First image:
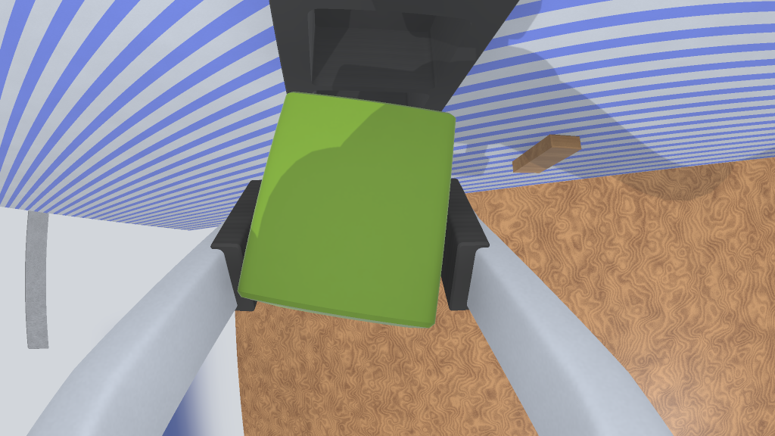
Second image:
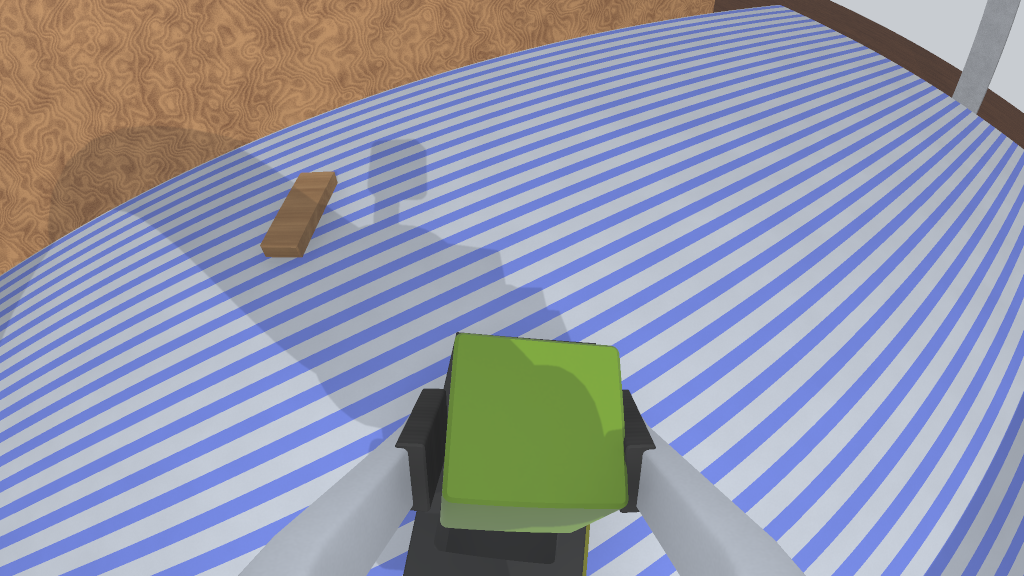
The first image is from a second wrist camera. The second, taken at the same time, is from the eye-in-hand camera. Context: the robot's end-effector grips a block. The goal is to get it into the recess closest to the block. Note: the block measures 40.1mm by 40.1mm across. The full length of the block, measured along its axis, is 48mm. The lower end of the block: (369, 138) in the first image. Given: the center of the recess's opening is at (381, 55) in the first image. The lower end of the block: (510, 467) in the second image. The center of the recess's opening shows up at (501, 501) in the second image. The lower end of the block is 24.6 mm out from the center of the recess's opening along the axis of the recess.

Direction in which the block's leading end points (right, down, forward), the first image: [0.14, -0.95, 0.28]
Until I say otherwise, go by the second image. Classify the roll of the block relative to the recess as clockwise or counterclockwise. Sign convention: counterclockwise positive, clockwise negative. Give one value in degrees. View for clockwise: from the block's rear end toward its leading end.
6
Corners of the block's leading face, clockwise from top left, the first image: (290, 91), (452, 113), (428, 175), (310, 158)
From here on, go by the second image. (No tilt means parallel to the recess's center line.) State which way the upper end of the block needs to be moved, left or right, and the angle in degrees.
Left, 9 degrees
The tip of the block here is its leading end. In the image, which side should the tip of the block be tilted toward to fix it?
Right
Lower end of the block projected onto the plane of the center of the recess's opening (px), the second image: (512, 492)
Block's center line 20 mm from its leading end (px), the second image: (520, 450)
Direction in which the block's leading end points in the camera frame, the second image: [-0.14, 0.55, 0.83]
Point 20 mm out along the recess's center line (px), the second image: (498, 482)
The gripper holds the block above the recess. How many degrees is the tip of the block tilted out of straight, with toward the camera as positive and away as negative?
-9°
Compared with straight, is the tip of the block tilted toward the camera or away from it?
The tip is tilted 9° away from the camera.
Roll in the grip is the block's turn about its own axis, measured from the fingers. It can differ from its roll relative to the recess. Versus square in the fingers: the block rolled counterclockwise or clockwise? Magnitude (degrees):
1 degree clockwise
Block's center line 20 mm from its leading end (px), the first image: (357, 208)
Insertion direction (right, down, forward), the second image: [0.03, 0.66, 0.75]
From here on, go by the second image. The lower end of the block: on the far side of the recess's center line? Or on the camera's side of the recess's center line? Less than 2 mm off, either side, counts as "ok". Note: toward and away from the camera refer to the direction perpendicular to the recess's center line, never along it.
Far side
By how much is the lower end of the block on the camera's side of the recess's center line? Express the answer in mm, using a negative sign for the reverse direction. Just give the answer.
-2.8
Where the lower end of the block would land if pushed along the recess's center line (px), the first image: (368, 61)
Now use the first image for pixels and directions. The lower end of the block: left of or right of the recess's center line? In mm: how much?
3.9 mm left
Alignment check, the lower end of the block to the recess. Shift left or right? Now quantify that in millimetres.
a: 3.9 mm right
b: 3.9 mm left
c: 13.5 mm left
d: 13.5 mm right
a
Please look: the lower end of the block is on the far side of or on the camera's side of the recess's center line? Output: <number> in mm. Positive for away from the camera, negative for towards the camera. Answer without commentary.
3.3
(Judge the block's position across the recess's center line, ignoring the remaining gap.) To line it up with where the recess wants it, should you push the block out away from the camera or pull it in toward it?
Pull in
